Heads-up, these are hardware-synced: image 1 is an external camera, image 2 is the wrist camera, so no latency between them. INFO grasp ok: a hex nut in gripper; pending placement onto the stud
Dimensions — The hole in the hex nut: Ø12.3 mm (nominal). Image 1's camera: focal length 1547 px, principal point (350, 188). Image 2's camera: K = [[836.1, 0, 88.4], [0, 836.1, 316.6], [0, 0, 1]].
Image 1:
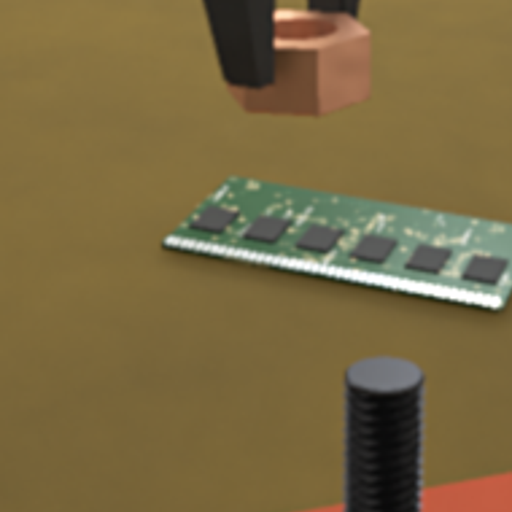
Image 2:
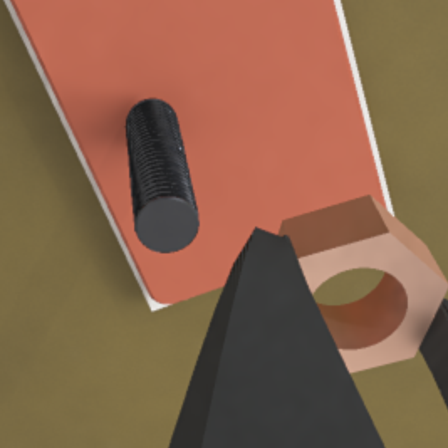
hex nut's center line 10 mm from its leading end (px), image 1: (296, 30)

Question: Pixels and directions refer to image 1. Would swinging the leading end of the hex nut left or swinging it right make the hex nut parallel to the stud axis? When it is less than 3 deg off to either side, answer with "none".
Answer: none
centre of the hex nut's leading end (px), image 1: (298, 95)
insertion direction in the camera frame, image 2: [0.00, -0.58, 0.81]
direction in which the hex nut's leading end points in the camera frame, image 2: [0.04, -0.57, 0.82]
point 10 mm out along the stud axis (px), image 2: (171, 255)
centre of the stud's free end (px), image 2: (167, 226)
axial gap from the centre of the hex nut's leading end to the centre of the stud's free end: 36 mm
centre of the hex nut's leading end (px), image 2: (339, 267)

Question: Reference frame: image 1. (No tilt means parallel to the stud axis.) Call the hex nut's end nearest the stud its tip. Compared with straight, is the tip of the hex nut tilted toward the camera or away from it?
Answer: The tip is tilted 2.3° away from the camera.

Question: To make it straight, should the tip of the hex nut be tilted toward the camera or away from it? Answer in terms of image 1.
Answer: The tip should be tilted 2.3° toward the camera.
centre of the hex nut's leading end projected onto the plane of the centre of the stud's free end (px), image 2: (287, 153)
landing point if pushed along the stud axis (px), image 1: (299, 316)
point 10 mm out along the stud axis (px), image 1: (385, 310)
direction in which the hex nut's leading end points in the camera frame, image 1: [0.01, 0.93, 0.36]
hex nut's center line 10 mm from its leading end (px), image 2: (356, 309)
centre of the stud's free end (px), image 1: (384, 373)

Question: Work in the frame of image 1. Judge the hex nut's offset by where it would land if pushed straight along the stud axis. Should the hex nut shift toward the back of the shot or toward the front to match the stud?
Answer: Toward the front

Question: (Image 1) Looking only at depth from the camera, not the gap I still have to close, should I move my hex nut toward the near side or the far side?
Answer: Toward the near side.
